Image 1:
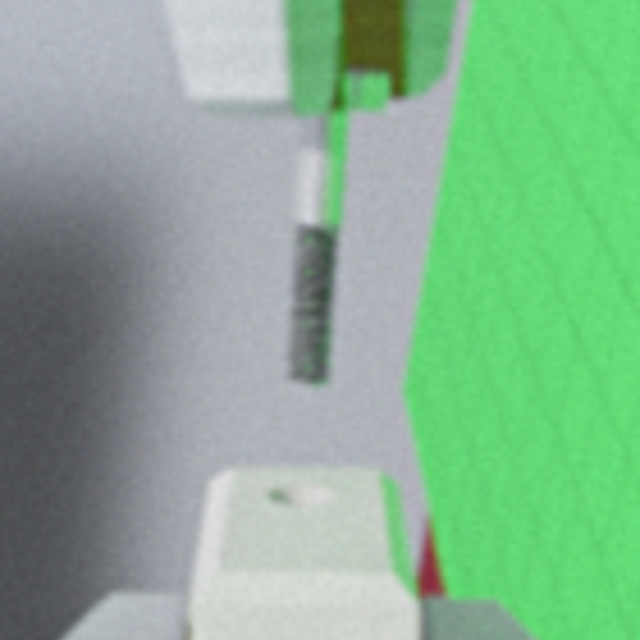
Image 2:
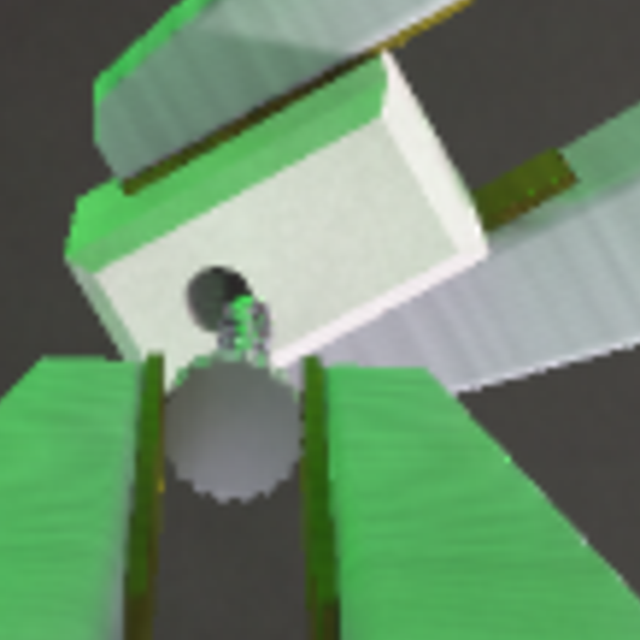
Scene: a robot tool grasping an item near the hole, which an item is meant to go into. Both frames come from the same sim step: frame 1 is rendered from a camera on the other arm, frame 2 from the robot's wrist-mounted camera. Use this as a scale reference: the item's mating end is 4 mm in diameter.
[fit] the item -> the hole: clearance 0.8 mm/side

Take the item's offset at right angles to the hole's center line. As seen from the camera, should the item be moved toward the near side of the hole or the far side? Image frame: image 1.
far
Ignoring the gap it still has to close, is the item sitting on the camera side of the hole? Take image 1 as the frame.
Yes
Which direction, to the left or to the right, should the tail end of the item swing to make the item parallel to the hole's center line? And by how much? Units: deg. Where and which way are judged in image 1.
3.6° left
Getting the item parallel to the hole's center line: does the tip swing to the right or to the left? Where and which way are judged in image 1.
right
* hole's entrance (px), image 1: (300, 495)
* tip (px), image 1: (306, 381)
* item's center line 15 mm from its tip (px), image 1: (319, 196)
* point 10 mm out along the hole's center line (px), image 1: (300, 377)
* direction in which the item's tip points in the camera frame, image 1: [-0.06, 0.99, 0.15]
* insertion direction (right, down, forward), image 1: [0.00, 0.99, 0.16]
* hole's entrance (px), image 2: (218, 300)
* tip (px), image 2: (248, 321)
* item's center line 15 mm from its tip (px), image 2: (239, 383)
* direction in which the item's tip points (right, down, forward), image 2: [0.11, -0.10, 0.99]
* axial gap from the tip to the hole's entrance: 10 mm
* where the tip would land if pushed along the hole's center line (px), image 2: (247, 277)
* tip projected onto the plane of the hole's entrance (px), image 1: (305, 506)
